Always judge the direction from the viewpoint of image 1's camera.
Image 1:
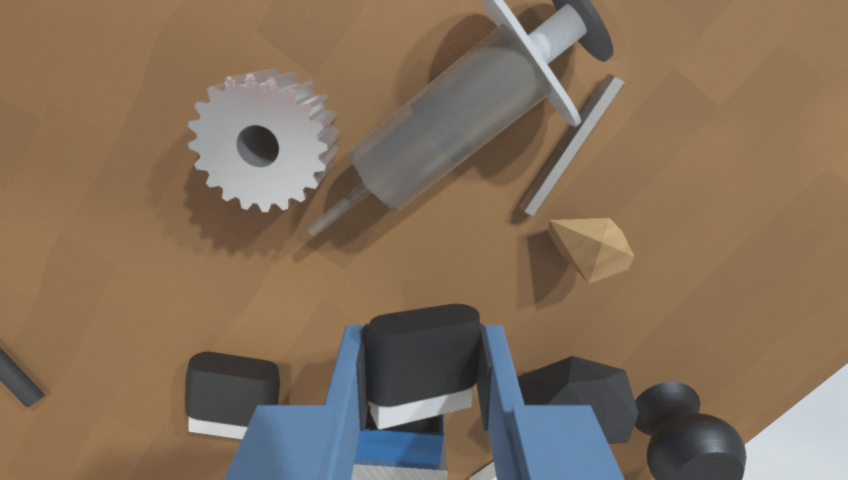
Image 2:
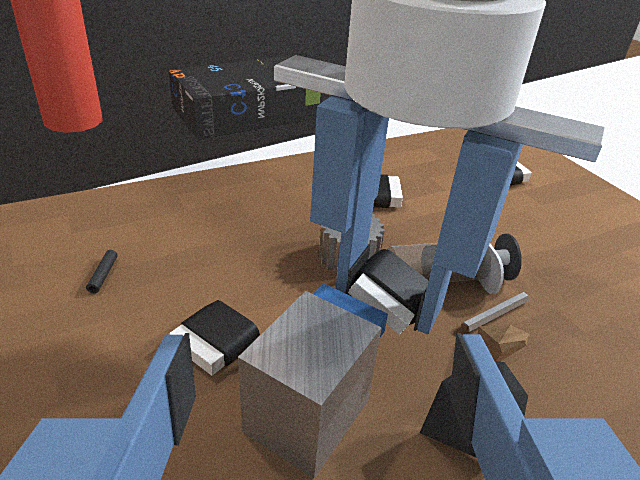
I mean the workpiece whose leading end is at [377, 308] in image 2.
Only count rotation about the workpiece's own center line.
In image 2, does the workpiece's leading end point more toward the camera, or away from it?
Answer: Toward
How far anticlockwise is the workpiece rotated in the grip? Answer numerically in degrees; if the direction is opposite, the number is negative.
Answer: 22
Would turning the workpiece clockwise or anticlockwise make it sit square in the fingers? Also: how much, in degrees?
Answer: 22° clockwise
